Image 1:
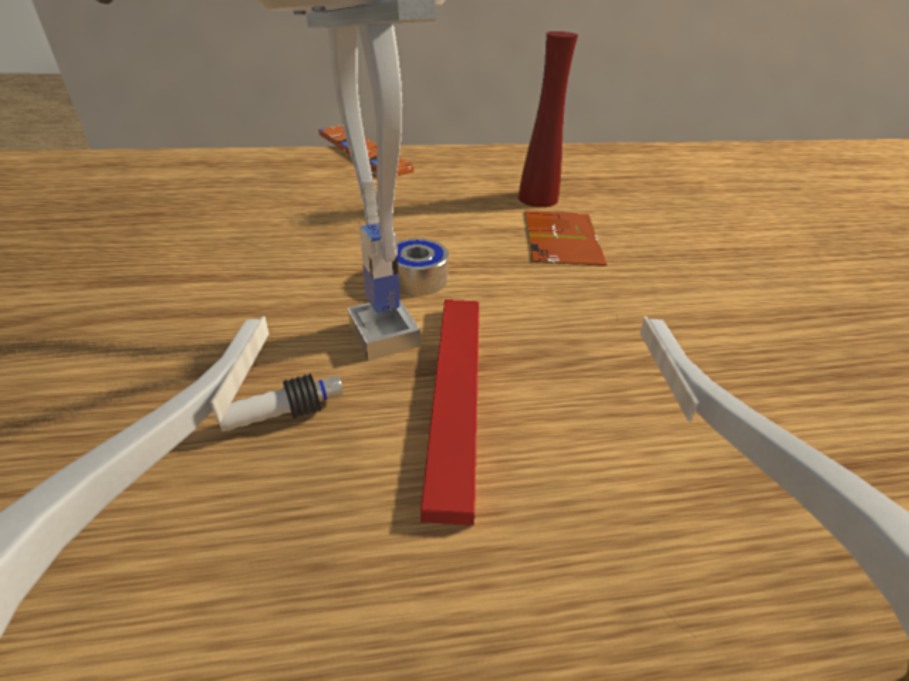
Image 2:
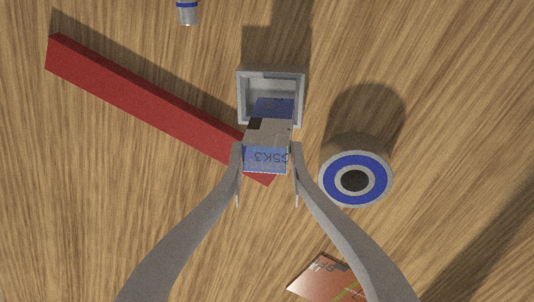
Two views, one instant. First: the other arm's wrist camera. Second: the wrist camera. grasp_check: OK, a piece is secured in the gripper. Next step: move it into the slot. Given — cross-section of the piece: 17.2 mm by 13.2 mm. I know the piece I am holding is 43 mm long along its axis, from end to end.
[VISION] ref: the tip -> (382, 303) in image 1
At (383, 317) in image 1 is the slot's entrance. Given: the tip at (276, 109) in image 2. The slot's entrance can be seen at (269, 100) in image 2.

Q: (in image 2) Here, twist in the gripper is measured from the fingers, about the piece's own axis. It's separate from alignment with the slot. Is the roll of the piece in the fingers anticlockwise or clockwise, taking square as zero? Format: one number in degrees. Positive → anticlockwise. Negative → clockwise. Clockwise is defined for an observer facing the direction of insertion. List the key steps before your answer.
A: Across its tip, its midline runs from (260, 109) to (292, 110)
Square in the fingers, that would run from (260, 109) to (292, 110)
So it's rolled about 0°
Final answer: 0
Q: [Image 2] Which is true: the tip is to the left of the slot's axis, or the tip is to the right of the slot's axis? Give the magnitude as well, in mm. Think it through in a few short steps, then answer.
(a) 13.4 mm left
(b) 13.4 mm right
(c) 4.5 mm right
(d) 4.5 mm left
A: Tip at (276, 109), slot at (269, 100)
Gap along the axis ≈ 6.5 mm
Pushed straight in, it lands at (277, 104)
Its miss has a component of 9.1 px to the right
Scale that way ≈ 2.02 px/mm
Offset = 9.1 / 2.02 = 4.5 mm
Final answer: c
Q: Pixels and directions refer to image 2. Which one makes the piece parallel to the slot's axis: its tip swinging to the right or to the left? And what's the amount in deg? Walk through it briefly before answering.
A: Tip at (276, 109)
30 mm back along its center line: (268, 142)
If it were straight, that would be at (266, 142)
The difference has a component of 2.3 px to the right
At about 2.47 px/mm, that's 2.3 / 2.47 = 0.9 mm
Its back end leans asin(0.9 / 30) = 2° that way, so its tip points to the left
Final answer: Right, 2°
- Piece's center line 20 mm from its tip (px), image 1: (380, 270)
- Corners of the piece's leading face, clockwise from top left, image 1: (367, 298), (387, 293), (397, 308), (377, 313)
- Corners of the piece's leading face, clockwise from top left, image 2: (260, 98), (292, 99), (291, 121), (260, 119)
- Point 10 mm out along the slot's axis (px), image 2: (266, 109)
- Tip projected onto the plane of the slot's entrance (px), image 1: (383, 312)
